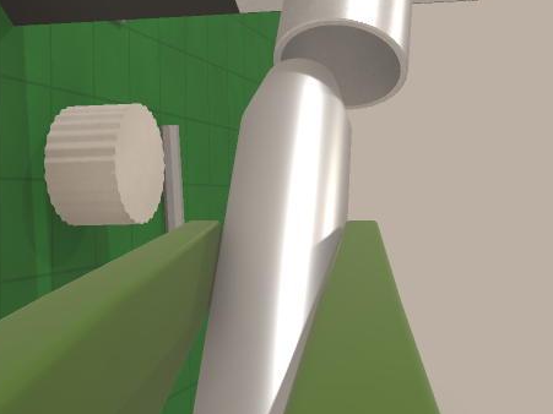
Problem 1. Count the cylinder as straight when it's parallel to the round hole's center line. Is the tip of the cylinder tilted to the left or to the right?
The tip is tilted to the left.
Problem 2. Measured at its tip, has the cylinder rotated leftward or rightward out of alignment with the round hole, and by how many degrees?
Leftward, 2.1°
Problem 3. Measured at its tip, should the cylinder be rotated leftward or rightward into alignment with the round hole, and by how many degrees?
Rightward, 2.1°
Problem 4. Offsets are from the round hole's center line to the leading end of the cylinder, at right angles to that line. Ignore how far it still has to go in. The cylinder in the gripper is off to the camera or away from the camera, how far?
Away from the camera, 3.7 mm.
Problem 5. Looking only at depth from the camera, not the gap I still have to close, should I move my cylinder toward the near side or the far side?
Toward the near side.
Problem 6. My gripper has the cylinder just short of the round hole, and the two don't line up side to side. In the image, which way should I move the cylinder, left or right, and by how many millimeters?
Right, 8.0 mm
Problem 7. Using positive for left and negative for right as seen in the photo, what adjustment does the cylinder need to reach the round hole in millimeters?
-8.0 mm
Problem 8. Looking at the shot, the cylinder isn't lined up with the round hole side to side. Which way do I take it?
Right
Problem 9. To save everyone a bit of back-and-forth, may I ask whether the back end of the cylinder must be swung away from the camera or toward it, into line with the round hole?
Away
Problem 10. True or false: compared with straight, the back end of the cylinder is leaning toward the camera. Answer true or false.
true
